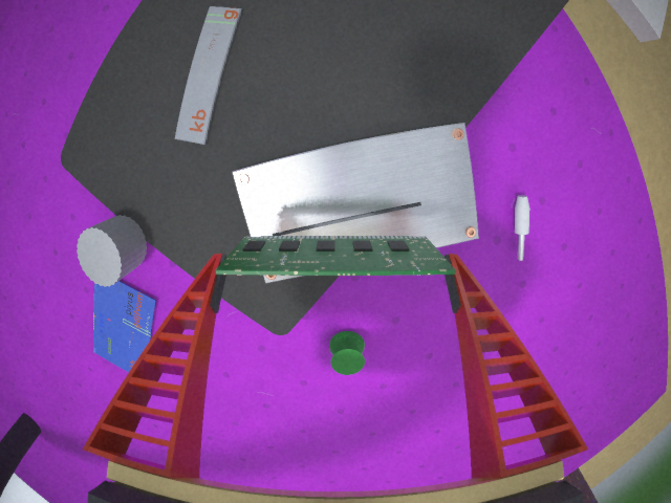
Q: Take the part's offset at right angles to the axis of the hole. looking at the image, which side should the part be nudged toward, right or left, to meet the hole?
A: right
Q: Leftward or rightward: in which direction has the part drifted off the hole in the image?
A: Leftward
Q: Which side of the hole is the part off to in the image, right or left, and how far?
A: Left, 5.6 mm
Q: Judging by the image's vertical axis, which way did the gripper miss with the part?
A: Down
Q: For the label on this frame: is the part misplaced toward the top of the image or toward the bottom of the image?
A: Bottom
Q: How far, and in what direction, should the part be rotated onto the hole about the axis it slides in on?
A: 12.6 degrees counterclockwise
